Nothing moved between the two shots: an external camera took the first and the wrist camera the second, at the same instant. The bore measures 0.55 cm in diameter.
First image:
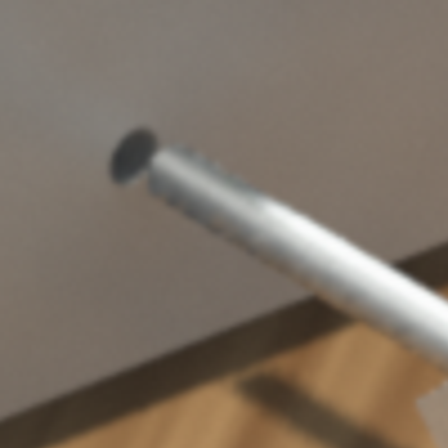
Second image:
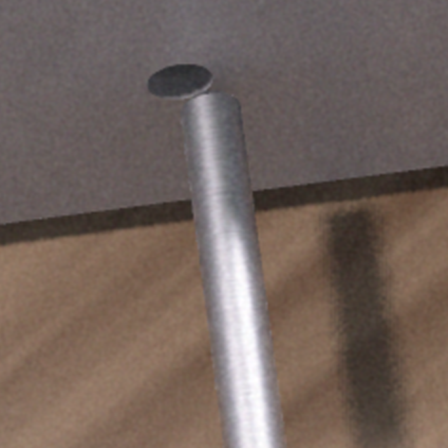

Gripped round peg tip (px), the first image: (163, 167)
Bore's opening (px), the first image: (133, 156)
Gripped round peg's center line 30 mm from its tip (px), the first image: (410, 316)
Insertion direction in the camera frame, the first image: [-0.56, -0.45, 0.70]
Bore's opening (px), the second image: (180, 82)
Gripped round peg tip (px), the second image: (209, 101)
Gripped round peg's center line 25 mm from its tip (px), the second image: (247, 389)
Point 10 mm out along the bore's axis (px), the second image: (194, 195)
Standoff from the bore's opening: 1 mm
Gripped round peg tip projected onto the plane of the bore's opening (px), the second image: (207, 85)
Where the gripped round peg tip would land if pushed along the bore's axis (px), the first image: (152, 160)
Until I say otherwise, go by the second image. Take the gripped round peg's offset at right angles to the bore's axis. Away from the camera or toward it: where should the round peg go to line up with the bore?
Toward it
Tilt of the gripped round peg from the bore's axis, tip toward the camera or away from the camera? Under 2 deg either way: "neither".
neither
